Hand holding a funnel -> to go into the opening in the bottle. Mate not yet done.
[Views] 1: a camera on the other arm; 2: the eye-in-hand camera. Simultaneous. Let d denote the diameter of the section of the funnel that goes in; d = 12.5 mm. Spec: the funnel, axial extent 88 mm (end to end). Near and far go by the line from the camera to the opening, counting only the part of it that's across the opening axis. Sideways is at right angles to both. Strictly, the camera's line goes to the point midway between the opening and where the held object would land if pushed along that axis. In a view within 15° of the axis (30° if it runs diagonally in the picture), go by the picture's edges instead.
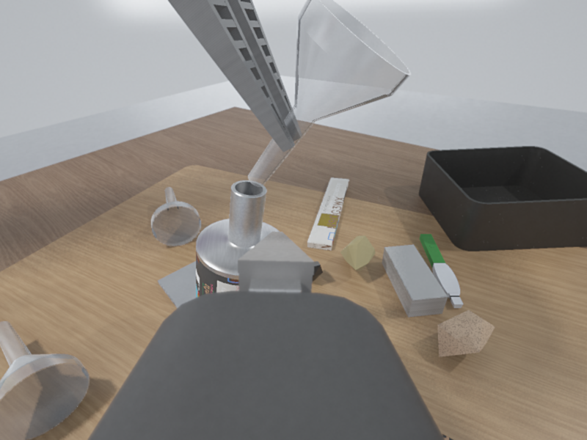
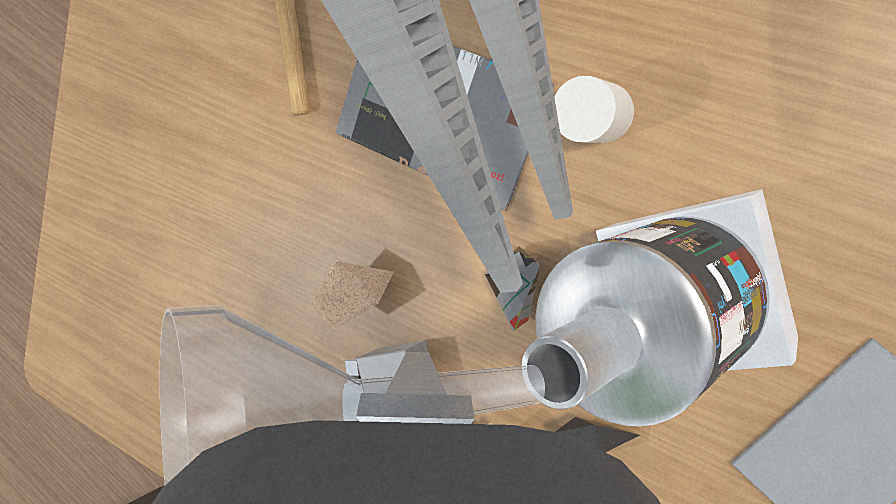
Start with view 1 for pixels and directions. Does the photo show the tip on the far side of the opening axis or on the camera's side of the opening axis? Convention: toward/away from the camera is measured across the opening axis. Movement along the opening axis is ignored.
Far side

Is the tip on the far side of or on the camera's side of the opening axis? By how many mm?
Far side, 1.4 mm

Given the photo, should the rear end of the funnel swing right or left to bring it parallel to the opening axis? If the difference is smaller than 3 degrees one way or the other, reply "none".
Left

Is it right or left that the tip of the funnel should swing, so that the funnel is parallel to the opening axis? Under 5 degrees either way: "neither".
Right

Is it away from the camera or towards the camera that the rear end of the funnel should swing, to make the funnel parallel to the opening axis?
Away

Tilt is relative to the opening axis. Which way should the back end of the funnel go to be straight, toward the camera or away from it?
Away from the camera, by 11°.
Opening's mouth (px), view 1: (249, 188)
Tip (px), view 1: (256, 180)
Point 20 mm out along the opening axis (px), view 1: (252, 154)
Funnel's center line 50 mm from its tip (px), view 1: (308, 108)
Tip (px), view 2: (534, 384)
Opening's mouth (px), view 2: (552, 373)
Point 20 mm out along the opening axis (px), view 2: (511, 398)
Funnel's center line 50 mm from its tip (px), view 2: (349, 408)
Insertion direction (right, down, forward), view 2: [0.61, -0.16, 0.78]
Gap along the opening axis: 4.7 mm
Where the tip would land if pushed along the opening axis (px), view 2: (543, 378)
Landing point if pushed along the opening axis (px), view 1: (255, 187)
